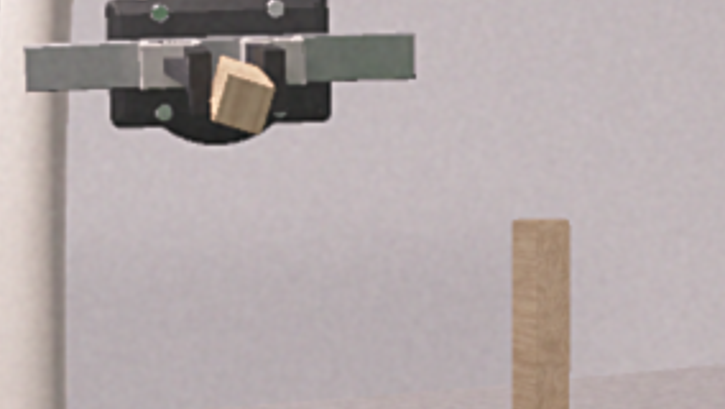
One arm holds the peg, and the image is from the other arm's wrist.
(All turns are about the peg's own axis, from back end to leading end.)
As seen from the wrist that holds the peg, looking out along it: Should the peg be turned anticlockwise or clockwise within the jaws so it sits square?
clockwise
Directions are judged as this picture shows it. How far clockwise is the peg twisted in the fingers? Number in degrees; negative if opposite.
19
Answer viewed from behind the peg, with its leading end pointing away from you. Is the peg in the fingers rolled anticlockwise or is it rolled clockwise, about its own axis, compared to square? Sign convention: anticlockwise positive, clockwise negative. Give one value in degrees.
19
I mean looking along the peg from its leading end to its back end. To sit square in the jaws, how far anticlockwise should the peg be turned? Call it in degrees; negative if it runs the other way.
19
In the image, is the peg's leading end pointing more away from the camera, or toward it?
toward
